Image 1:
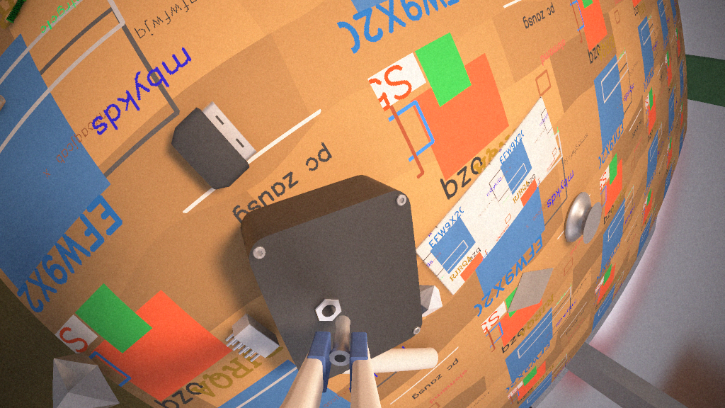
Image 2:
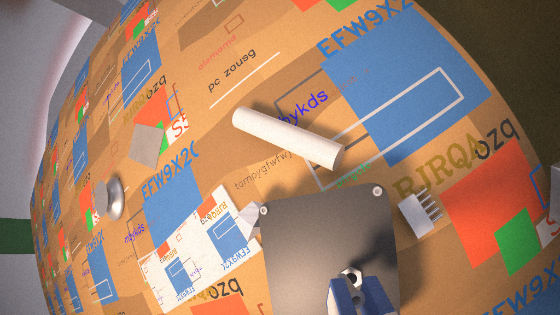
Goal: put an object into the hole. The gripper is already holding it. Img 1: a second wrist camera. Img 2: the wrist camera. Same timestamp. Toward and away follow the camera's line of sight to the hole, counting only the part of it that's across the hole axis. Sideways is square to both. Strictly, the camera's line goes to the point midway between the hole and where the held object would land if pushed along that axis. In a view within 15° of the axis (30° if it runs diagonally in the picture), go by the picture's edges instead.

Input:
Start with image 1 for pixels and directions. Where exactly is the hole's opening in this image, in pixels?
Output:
[328, 310]

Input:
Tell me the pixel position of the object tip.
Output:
[342, 321]

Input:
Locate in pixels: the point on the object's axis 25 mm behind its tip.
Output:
[340, 356]

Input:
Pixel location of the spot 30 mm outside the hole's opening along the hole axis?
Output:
[354, 349]

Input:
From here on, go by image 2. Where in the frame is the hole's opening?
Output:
[350, 278]

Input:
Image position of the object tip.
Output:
[341, 279]

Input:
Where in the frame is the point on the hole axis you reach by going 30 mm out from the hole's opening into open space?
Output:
[339, 300]

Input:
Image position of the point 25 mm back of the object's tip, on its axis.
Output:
[354, 299]

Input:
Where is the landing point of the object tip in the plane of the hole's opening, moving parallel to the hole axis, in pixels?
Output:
[344, 274]

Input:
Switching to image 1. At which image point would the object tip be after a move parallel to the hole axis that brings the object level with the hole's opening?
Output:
[336, 312]

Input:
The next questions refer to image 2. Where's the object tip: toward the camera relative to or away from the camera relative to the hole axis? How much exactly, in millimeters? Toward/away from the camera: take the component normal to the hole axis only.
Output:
Toward, 0.6 mm

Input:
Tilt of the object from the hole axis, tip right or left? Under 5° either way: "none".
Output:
Left

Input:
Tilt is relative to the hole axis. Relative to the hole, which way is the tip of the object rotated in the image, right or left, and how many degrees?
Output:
Left, 24.6 degrees

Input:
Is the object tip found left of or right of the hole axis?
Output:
Left

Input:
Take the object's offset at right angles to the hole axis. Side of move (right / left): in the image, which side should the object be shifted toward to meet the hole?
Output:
Right
